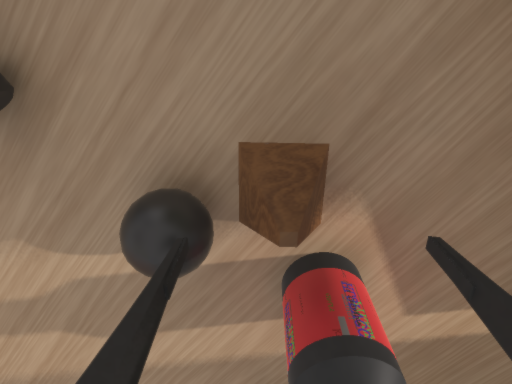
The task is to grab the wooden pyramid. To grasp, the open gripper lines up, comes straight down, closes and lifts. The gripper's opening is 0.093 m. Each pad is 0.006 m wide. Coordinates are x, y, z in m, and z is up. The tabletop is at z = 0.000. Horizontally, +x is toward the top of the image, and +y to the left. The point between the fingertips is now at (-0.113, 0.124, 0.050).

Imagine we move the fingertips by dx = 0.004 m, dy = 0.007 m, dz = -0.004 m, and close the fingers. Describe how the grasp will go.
It's held firmly, and lifts cleanly.

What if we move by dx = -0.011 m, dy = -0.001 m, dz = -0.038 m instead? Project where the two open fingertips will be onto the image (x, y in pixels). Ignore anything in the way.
(208, 219) and (388, 218)

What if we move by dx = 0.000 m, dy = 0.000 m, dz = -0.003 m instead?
(190, 238) and (422, 237)
